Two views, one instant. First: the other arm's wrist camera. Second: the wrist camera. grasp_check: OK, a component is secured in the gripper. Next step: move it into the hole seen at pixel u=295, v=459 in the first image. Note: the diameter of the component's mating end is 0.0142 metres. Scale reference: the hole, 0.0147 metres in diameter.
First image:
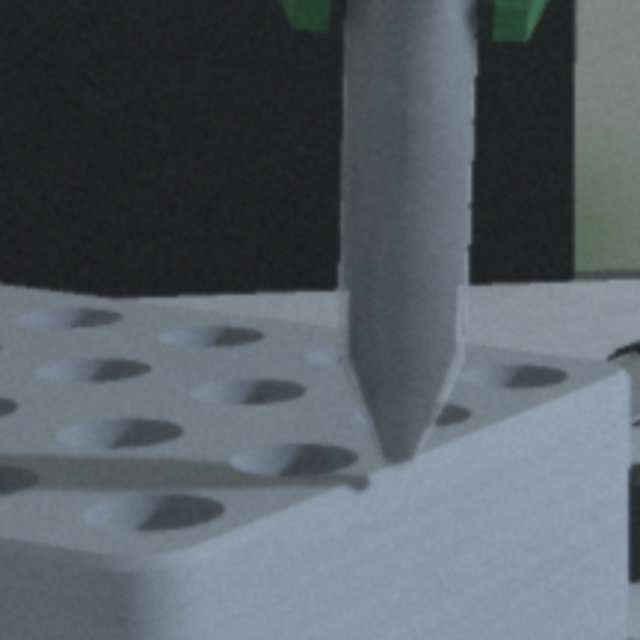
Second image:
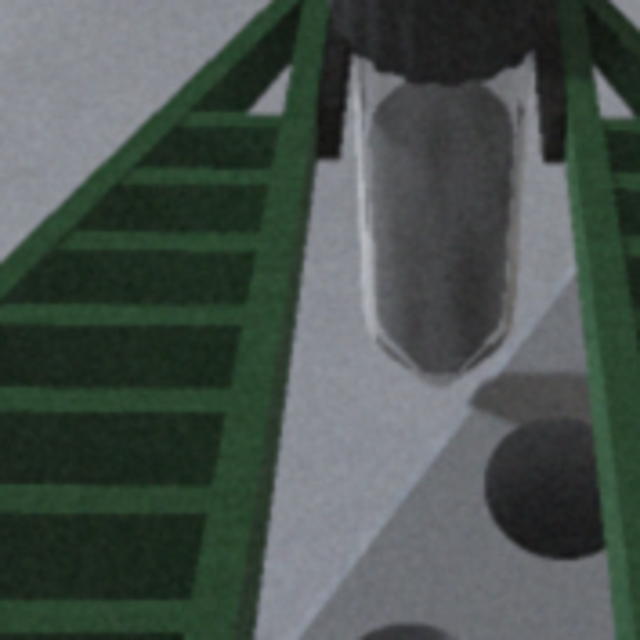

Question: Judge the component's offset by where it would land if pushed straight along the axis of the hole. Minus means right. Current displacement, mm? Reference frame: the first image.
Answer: -12 mm
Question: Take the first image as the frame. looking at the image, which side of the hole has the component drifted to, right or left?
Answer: right
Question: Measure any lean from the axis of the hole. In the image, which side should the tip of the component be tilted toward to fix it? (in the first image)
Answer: Right
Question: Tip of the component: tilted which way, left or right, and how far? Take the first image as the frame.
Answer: 2° to the left
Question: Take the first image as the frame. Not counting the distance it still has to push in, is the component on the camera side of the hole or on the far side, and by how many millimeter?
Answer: On the camera side, 11 mm.
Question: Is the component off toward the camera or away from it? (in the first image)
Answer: toward
